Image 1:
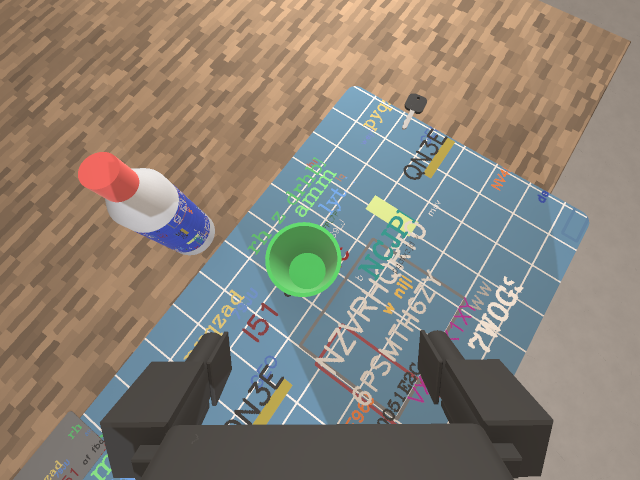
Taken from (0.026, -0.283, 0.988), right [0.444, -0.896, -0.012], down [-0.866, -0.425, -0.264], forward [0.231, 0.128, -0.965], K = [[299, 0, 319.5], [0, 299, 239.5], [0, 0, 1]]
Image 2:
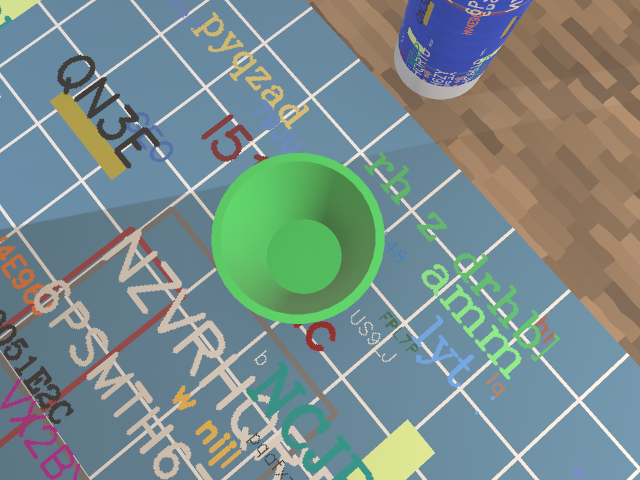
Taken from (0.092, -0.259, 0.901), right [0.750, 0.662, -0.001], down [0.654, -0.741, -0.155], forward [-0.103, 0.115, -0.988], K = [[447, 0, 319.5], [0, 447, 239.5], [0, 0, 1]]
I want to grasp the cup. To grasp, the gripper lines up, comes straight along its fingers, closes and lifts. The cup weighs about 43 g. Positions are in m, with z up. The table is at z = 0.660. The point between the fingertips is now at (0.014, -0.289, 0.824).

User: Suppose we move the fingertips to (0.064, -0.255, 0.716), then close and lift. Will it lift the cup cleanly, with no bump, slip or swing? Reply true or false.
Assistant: true
